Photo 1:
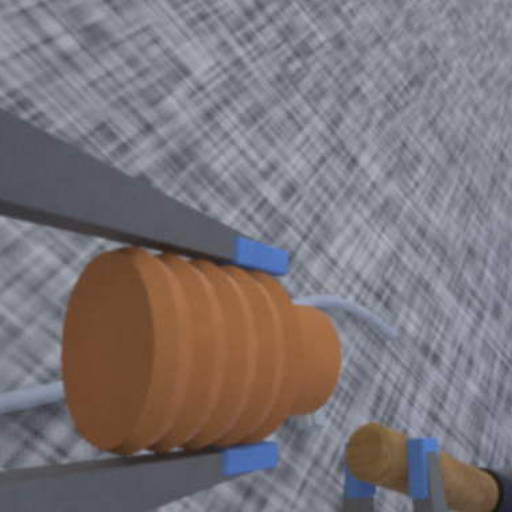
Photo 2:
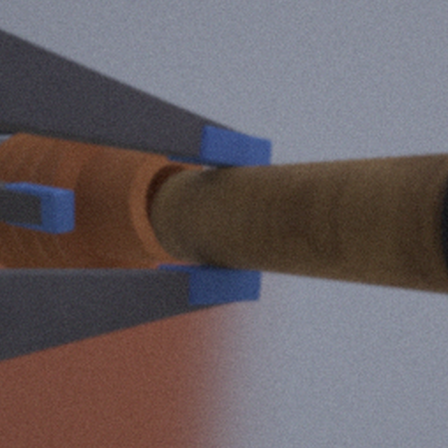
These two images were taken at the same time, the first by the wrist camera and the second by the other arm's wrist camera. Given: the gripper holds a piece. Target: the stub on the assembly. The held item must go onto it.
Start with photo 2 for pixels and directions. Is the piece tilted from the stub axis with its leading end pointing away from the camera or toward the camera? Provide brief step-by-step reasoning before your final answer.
Leading end at (174, 203)
30 mm back along its center line: (84, 204)
If it were straight, that would be at (118, 203)
The difference has a component of 35.9 px toward the camera
At about 3.82 px/mm, that's 35.9 / 3.82 = 9.4 mm
Its rear end leans asin(9.4 / 30) = 18° that way, so its leading end points away from the camera
Answer: away

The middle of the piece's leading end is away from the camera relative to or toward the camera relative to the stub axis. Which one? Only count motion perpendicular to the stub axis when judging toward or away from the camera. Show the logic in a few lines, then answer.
Photo 2: leading end at (174, 203), stub at (188, 216)
Photo 1: leading end at (300, 360), stub at (363, 449)
Let g be the gap along the axis, d the offset away from photo 2's camera, and s the offset downward in photo 2
s ≈ -2.5 mm
In photo 2 it looks 3.2 mm out along the axis: 0.49 g - 0.87 d - 0.02 s = 3.2
In photo 1 it looks 21.8 mm out along the axis: 0.65 g + 0.21 d + 0.73 s = 21.8
Solving: g = 31.7 mm, d = 14.3 mm
Answer: away

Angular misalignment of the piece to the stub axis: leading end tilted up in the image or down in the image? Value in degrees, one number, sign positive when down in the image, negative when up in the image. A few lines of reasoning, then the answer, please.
Leading end at (174, 203)
30 mm back along its center line: (84, 204)
If it were straight, that would be at (118, 203)
The difference has a component of 1.0 px down in the image
At about 3.94 px/mm, that's 1.0 / 3.94 = 0.3 mm
Its rear end leans asin(0.3 / 30) = 1° that way, so its leading end points up in the image
Answer: -1

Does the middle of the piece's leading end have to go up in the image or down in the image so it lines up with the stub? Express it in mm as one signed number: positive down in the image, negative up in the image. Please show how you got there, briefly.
Leading end at (174, 203), stub at (188, 216)
Gap along the axis ≈ 31.9 mm
Pushed straight on, it lands at (254, 204)
Its miss has a component of 13.0 px up in the image
Scale that way ≈ 5.32 px/mm
Offset = 13.0 / 5.32 = 2.4 mm
Answer: +2.4

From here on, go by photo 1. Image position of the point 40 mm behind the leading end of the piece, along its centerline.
(151, 352)

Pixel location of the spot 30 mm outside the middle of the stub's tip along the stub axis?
(288, 419)

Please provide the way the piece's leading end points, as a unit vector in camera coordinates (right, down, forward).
[0.67, 0.02, 0.74]

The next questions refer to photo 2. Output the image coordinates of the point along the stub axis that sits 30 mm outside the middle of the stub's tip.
(118, 214)

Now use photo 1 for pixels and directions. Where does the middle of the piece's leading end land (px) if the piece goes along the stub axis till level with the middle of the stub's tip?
(378, 399)
